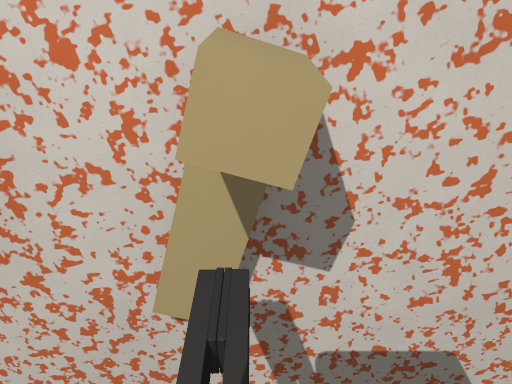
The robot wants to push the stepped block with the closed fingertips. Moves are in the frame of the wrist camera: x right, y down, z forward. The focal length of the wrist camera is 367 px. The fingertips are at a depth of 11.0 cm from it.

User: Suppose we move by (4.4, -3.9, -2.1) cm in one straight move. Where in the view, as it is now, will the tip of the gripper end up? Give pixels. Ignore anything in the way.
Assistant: (400, 141)

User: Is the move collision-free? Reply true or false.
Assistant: true
